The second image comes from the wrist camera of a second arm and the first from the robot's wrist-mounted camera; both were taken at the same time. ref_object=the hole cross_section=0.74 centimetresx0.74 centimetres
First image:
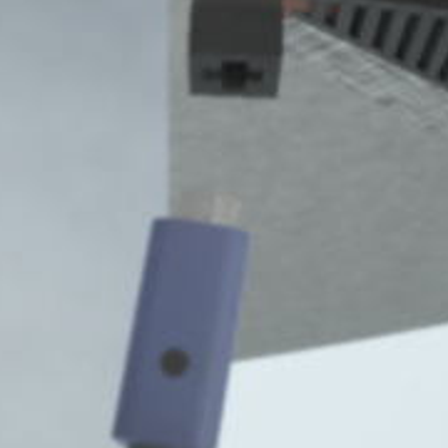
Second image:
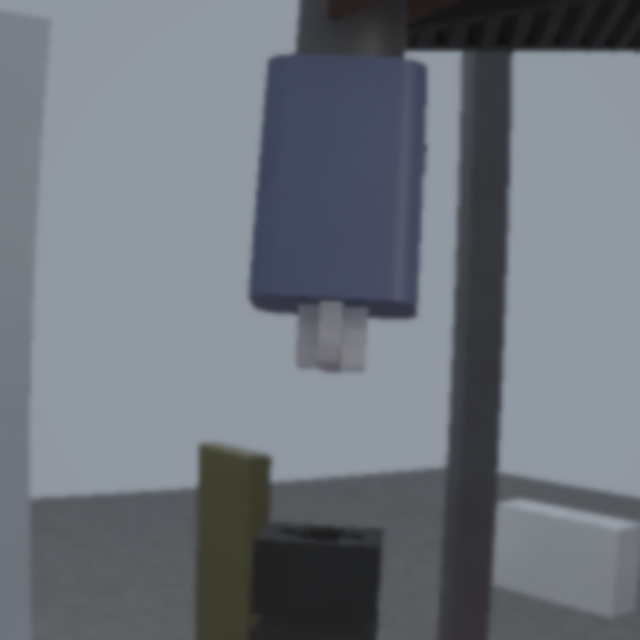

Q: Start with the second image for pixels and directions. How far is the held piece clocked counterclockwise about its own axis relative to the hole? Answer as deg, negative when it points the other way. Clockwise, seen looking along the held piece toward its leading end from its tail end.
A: 0.8
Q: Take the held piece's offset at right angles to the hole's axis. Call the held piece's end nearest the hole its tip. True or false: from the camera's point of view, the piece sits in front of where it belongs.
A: False
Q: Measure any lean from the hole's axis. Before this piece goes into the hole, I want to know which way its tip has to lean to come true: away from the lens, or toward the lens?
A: Away from the lens
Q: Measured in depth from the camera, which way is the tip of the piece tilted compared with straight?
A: Toward the camera
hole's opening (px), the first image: [234, 77]
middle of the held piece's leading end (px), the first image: [209, 195]
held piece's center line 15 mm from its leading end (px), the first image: [187, 323]
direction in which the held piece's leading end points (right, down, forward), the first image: [0.17, -0.91, 0.39]
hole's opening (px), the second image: [322, 533]
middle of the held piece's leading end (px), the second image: [330, 368]
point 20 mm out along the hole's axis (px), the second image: [334, 315]
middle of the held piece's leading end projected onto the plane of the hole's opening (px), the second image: [321, 530]
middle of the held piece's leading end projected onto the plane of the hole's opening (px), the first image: [215, 77]
